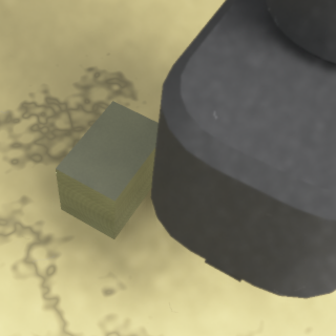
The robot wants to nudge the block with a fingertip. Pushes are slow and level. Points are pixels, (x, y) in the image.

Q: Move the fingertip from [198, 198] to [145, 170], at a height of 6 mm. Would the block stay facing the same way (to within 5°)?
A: No.
